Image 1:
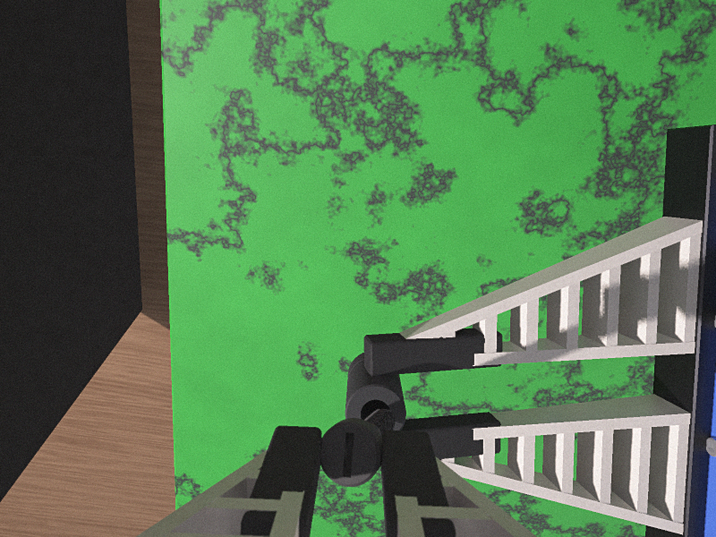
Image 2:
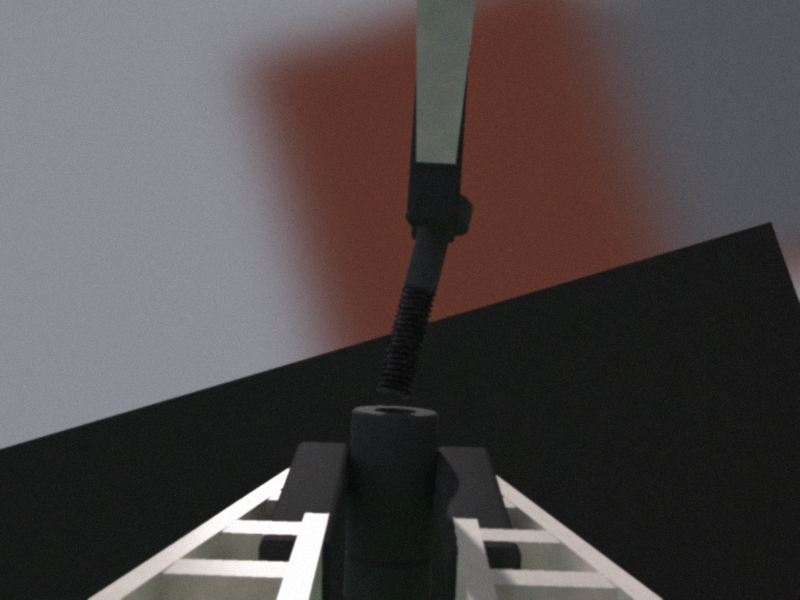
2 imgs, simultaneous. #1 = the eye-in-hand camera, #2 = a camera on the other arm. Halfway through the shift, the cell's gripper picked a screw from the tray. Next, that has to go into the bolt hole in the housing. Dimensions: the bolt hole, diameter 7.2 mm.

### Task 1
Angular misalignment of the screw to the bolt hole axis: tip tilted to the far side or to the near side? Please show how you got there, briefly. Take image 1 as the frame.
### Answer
Tip at (383, 421)
30 mm back along its center line: (355, 448)
If it were straight, that would be at (388, 481)
The difference has a component of 32.9 px to the near side
At about 5.12 px/mm, that's 32.9 / 5.12 = 6.4 mm
Its rear end leans asin(6.4 / 30) = 12° that way, so its tip points to the far side
Final answer: far side

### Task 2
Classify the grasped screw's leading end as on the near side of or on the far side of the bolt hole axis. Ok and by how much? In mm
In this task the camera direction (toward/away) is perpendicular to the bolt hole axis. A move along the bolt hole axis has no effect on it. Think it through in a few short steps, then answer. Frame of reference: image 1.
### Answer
Image 1: tip at (383, 421), bolt hole at (375, 414)
Image 2: tip at (392, 394), bolt hole at (395, 410)
Let g be the gap along the axis, d the offset away from image 1's camera, and s the offset to the right in image 1
s ≈ 1.6 mm
In image 1 it looks 1.6 mm out along the axis: 0.36 g + 0.93 d - 0.01 s = 1.6
In image 2 it looks 2.6 mm out along the axis: 0.99 g - 0.01 d - 0.12 s = 2.6
Solving: g = 2.8 mm, d = 0.6 mm
Final answer: far side, 0.6 mm

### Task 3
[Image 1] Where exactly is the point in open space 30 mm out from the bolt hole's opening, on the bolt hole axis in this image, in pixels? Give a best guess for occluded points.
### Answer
(378, 472)

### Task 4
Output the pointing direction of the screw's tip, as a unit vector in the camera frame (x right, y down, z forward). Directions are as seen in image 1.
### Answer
[0.21, 0.07, 0.97]

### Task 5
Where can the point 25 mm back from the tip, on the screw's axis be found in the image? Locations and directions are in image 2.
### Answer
(428, 254)

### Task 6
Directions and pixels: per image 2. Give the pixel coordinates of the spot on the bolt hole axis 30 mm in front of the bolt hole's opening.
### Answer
(403, 232)

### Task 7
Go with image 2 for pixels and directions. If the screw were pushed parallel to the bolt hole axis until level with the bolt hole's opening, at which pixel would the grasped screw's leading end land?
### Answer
(391, 411)

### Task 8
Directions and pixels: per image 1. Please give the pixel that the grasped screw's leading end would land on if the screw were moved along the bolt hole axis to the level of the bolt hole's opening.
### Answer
(382, 416)
